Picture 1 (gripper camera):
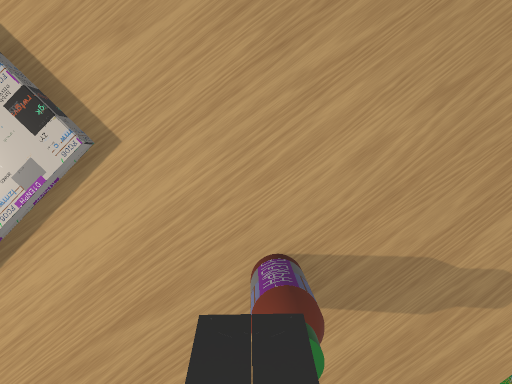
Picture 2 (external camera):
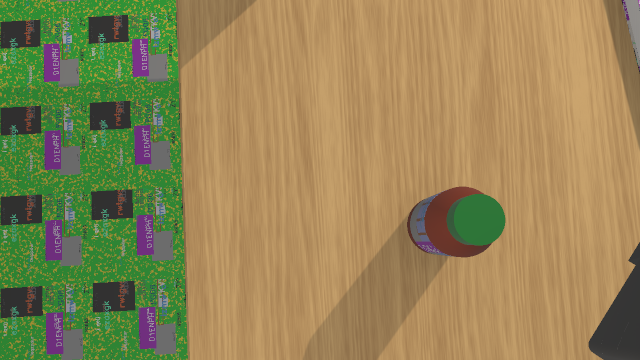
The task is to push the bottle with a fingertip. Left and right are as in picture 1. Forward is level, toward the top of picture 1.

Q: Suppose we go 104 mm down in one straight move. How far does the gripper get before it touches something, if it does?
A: All the way
